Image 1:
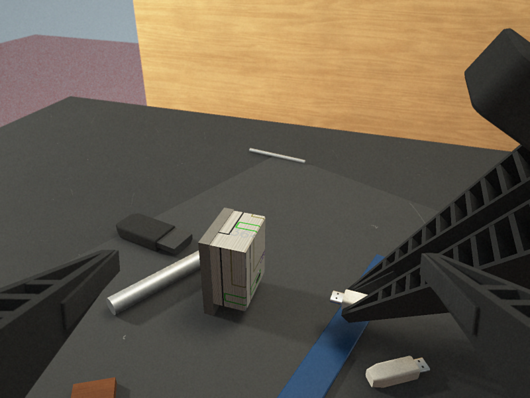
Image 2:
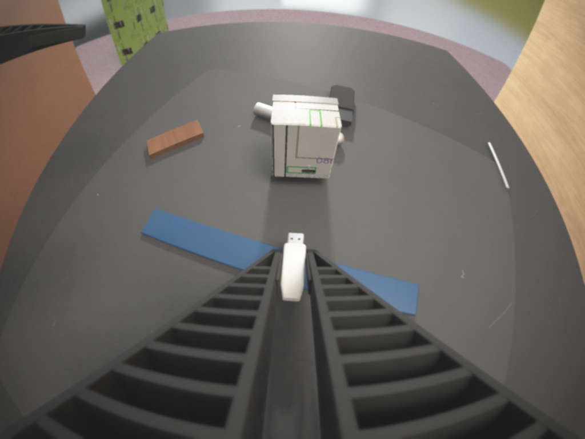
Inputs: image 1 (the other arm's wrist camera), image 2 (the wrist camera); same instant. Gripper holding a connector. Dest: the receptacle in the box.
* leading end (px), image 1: [331, 296]
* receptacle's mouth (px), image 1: [258, 278]
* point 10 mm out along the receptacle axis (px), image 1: [273, 281]
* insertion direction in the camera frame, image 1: [-0.95, -0.17, 0.25]
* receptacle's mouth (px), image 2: [308, 171]
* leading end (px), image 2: [295, 234]
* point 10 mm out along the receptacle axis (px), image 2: [308, 183]
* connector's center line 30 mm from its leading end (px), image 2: [291, 292]
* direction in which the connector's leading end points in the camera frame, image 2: [0.07, -0.86, 0.51]
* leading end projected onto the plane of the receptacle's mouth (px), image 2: [296, 164]
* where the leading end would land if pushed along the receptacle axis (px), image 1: [254, 278]

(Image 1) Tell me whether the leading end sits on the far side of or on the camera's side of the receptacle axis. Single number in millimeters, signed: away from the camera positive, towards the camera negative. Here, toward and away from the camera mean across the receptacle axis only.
-10

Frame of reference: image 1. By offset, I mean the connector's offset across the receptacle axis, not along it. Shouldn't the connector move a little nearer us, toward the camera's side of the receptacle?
No

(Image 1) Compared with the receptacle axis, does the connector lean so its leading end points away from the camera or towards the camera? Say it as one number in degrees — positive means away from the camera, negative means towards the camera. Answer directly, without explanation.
2.5

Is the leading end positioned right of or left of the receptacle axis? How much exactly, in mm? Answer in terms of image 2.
left, 7 mm

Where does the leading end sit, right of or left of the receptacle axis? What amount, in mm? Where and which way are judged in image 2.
left, 7 mm

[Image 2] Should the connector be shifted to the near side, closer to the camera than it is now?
No

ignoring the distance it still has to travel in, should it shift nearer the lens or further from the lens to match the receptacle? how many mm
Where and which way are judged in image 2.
further from the lens, 7 mm

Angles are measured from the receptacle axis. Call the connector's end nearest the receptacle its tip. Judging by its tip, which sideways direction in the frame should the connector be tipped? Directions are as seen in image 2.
Left
